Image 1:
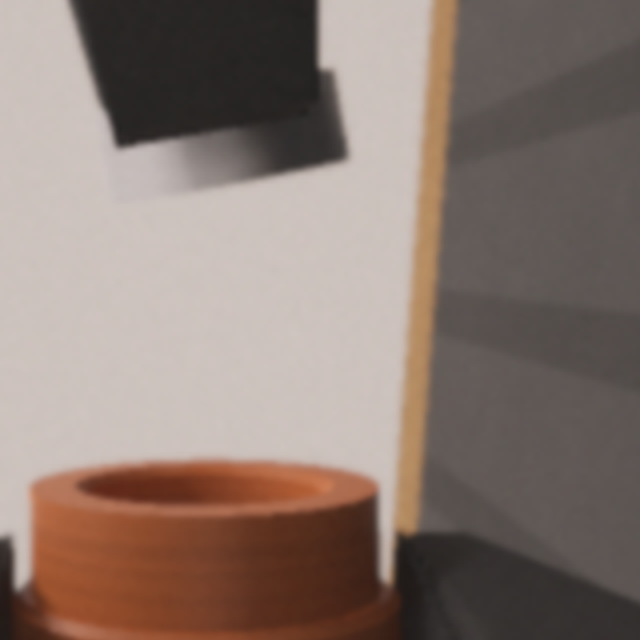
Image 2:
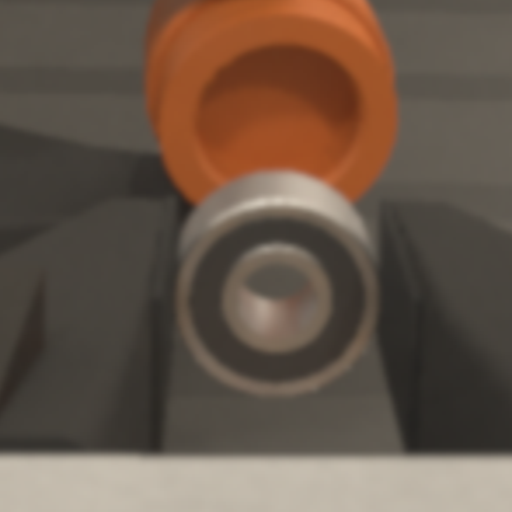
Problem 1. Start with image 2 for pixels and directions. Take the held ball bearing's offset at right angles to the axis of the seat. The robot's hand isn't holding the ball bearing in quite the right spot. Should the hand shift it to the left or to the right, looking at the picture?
It should shift it to the right.

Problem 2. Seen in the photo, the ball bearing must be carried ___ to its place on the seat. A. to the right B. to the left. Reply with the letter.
A

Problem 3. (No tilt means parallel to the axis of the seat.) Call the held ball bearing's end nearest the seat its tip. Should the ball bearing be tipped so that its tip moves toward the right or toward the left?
Its tip should move toward the left.

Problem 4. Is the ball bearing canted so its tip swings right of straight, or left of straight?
Right

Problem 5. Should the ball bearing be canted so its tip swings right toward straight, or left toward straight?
Left

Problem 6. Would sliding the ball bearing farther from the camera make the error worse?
Yes

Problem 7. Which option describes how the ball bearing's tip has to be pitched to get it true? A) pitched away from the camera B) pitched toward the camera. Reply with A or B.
B

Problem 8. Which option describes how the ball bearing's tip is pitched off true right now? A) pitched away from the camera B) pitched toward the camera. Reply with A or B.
A
